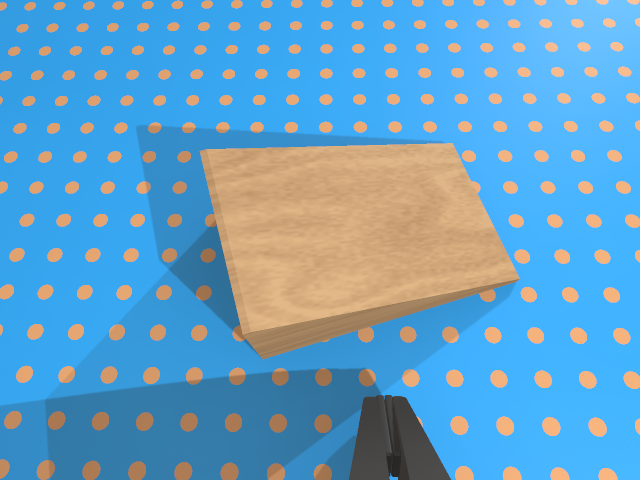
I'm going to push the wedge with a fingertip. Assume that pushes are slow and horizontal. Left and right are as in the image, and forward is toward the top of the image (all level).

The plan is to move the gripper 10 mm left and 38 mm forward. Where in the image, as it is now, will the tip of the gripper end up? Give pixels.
[344, 277]

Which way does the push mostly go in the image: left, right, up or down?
up

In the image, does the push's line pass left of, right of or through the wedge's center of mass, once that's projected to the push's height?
Through it

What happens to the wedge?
It slides along with almost no turn.
